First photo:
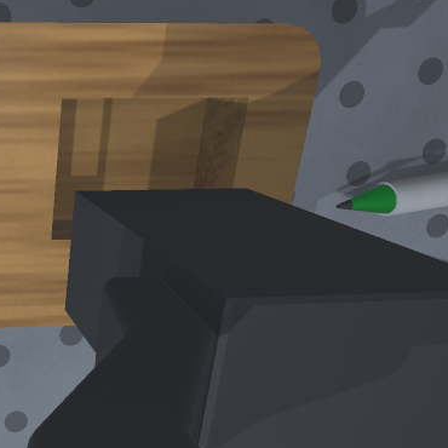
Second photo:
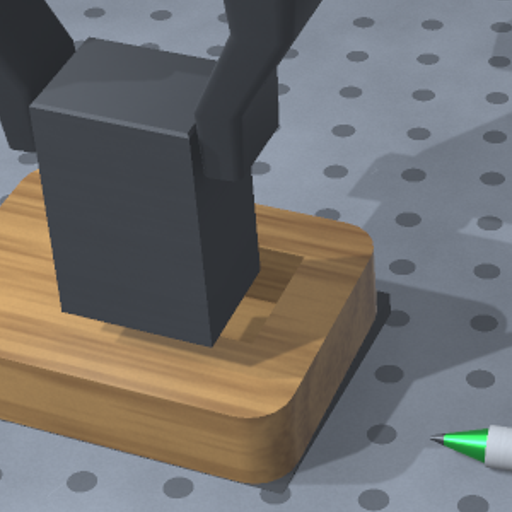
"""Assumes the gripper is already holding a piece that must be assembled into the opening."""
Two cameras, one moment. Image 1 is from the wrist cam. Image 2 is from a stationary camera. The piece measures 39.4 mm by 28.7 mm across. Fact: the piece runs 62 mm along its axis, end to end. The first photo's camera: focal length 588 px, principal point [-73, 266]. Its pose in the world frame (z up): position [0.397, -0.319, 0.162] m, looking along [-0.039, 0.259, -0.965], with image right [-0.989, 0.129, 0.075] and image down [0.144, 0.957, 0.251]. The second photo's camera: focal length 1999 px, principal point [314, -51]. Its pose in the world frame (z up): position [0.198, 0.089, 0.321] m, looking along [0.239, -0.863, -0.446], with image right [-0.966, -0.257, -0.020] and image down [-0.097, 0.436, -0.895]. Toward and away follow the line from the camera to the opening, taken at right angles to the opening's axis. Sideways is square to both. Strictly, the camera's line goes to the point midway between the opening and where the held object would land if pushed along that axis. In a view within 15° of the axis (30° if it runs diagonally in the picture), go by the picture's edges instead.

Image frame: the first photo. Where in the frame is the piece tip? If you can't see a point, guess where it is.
[151, 249]

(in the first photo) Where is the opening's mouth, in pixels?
[147, 170]

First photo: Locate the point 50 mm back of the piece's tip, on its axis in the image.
[293, 352]

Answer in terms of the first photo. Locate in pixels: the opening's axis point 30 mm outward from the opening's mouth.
[214, 200]

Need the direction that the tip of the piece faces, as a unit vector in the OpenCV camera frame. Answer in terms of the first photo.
[-0.07, -0.34, 0.94]

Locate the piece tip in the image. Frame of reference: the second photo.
[162, 293]

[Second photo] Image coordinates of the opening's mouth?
[197, 280]

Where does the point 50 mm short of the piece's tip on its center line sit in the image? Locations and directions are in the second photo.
[141, 125]

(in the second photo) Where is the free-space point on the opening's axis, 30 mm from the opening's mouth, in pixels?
[187, 185]

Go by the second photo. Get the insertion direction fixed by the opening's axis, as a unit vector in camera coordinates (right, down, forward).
[0.06, 0.85, 0.52]

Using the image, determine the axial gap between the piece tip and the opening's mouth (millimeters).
9.5 mm

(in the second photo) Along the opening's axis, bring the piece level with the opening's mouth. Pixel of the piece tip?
[166, 323]

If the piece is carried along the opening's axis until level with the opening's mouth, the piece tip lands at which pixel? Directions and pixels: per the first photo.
[135, 237]
